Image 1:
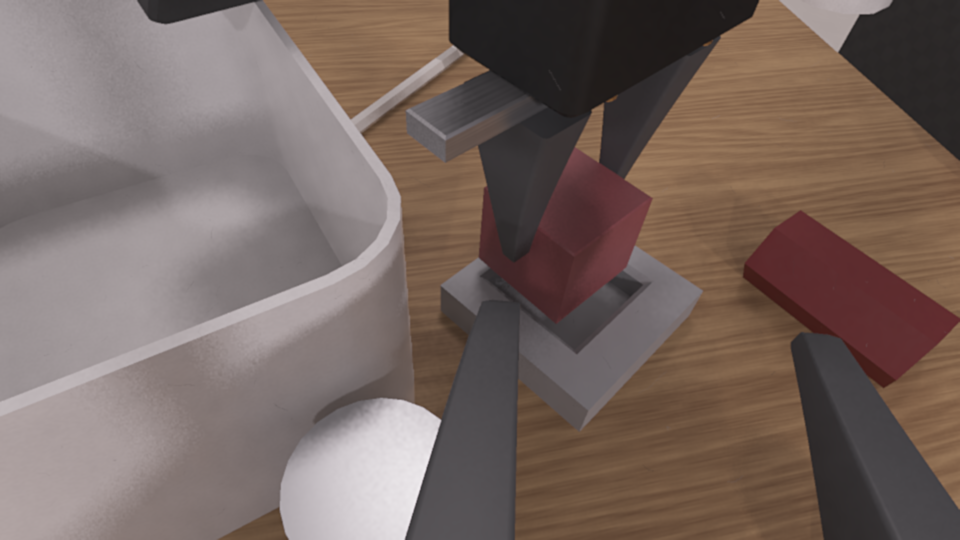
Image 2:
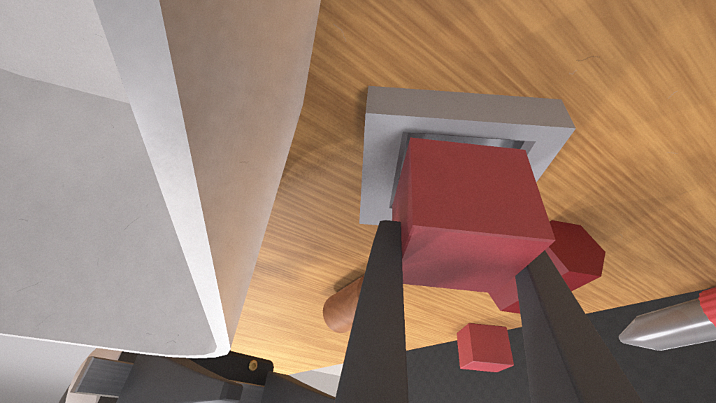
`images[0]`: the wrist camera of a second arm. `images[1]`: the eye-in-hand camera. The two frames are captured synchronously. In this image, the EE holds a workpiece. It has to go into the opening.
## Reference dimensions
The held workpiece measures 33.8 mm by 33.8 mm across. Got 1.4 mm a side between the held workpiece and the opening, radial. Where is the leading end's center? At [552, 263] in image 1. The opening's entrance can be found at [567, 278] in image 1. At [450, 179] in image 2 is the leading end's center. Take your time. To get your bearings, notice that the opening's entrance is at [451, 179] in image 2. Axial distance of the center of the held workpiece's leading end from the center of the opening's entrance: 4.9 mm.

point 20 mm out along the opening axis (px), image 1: [578, 237]
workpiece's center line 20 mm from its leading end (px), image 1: [562, 219]
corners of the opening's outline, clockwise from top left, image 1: [488, 276], [559, 221], [645, 281], [575, 346]
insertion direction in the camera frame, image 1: [-0.05, 0.64, 0.77]
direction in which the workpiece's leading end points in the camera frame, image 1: [-0.05, 0.64, 0.77]
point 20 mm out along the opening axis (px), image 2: [457, 227]
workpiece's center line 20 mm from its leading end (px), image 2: [456, 230]
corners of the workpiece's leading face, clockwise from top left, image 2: [411, 137], [522, 149], [480, 212], [393, 203]
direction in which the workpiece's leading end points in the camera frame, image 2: [0.08, -0.80, 0.60]
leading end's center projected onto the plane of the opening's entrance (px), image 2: [448, 169]
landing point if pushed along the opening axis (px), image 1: [550, 273]
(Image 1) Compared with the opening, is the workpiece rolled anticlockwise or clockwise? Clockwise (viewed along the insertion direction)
clockwise
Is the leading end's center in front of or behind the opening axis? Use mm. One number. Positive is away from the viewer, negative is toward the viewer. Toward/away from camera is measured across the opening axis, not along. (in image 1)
0.6
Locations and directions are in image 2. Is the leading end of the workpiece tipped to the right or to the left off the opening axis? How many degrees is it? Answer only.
0 degrees
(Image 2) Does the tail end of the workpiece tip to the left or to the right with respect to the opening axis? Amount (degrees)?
0 degrees
